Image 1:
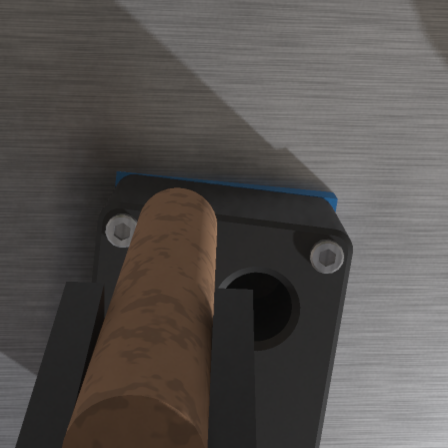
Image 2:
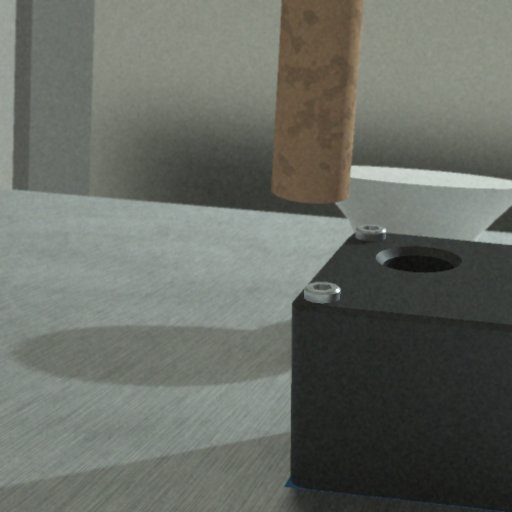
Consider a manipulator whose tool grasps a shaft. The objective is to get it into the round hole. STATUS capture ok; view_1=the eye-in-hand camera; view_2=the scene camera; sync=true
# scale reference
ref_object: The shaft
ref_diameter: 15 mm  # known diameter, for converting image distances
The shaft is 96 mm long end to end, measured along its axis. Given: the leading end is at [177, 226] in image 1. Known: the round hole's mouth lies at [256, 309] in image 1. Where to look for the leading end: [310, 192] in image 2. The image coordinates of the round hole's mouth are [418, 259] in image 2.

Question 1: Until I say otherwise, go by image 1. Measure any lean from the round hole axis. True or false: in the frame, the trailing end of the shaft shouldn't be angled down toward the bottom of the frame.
True
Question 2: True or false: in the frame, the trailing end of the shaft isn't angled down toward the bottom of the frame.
False
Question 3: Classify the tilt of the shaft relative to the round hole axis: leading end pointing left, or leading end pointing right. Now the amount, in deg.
0°
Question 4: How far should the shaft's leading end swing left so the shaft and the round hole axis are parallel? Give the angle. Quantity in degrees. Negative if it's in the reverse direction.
0
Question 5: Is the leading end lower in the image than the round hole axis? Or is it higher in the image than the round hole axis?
higher
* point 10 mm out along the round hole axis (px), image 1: [257, 323]
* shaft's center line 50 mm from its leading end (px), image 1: [161, 314]
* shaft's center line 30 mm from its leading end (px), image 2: [320, 38]
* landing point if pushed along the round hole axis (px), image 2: [309, 276]
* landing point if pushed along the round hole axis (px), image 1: [181, 209]
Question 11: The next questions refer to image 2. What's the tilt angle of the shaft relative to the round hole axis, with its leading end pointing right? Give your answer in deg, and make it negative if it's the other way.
-3
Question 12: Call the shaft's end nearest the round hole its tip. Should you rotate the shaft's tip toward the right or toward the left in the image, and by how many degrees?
Toward the right, 3°
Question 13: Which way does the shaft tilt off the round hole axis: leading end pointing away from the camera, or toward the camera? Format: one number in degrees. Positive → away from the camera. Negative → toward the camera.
1
